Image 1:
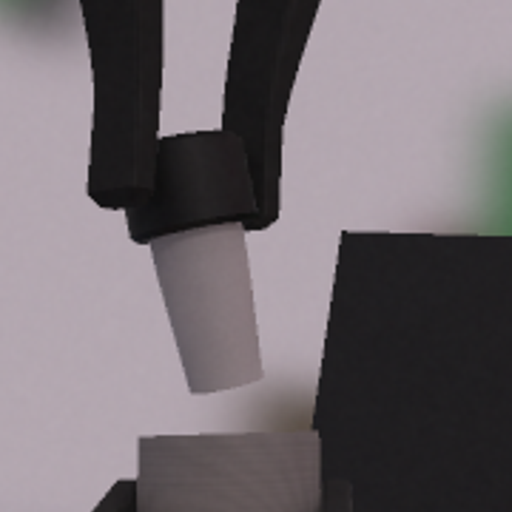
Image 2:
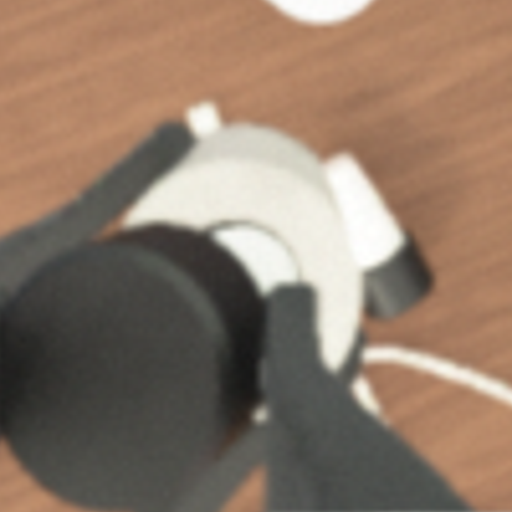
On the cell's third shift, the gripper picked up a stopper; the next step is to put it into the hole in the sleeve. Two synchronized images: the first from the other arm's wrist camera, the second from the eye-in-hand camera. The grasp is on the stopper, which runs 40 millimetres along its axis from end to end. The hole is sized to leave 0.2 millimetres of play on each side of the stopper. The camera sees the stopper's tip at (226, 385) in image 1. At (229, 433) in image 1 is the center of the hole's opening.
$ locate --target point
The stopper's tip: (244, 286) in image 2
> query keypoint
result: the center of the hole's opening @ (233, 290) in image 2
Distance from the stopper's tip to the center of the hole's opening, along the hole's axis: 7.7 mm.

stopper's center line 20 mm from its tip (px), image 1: (202, 265)
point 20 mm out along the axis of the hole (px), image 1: (229, 308)
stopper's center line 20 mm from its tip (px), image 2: (184, 326)
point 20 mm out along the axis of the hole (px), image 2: (228, 332)
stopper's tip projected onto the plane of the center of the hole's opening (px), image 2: (245, 272)
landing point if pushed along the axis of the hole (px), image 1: (227, 433)
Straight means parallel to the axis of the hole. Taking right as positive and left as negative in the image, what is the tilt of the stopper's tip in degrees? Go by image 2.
15°
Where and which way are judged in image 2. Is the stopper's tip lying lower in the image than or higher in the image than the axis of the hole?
higher
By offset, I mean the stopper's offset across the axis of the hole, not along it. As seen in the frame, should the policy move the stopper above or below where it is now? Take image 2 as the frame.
Below
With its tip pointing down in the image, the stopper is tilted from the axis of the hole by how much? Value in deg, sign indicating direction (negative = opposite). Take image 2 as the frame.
0
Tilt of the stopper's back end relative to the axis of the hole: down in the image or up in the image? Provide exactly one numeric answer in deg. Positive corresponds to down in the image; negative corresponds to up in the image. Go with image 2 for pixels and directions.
0
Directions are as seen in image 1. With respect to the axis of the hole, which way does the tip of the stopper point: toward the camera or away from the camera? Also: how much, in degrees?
away, 10°
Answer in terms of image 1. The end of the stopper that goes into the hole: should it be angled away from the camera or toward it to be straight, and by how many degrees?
Toward the camera, 10°
